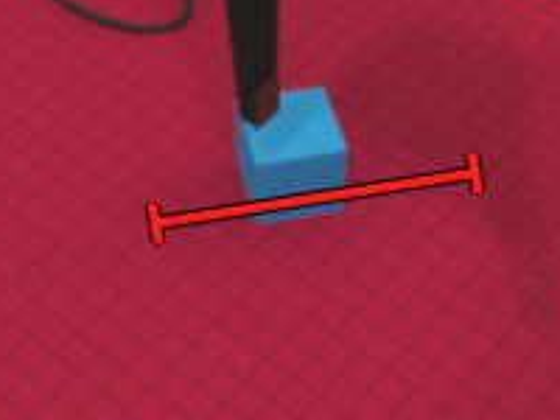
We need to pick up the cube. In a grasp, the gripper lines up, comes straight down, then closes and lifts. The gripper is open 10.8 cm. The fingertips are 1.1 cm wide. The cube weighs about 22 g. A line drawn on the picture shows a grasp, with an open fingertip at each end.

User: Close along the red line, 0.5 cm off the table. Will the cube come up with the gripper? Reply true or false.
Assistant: true
